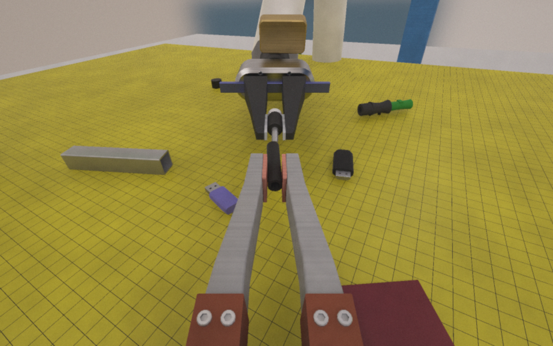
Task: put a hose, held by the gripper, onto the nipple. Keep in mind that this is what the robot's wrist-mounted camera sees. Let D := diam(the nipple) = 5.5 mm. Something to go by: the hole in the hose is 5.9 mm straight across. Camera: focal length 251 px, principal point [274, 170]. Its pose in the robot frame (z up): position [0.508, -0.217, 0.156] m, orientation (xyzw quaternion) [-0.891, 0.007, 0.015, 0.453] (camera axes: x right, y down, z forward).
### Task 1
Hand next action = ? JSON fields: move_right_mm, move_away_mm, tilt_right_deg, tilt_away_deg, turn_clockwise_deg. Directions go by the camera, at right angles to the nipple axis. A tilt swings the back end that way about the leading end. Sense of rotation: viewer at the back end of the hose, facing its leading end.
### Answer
{"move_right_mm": 1.5, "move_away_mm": 4.4, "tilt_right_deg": -2, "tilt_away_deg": -2, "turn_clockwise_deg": 0}
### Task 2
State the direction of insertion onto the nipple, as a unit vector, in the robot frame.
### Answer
[0.00, 1.00, 0.02]
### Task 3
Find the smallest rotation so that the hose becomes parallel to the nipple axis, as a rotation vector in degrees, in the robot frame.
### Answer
[-2, 0, -2]
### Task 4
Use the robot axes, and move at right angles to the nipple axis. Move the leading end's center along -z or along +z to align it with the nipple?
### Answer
-z
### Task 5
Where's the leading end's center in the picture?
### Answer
[272, 146]
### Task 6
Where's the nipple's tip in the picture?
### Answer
[274, 143]
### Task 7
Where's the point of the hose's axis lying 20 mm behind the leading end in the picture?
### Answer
[273, 162]
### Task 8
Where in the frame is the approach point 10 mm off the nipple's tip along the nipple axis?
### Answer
[274, 150]
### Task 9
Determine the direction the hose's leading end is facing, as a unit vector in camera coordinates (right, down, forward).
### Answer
[-0.04, -0.62, 0.78]
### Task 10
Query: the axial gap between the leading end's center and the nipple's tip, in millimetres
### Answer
12
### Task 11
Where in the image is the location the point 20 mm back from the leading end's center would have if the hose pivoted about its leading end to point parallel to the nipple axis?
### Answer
[272, 161]
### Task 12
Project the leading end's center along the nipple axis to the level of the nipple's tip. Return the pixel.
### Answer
[272, 138]
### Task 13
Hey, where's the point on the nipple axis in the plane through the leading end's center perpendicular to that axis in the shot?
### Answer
[274, 151]
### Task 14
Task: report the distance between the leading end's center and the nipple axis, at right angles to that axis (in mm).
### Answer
5
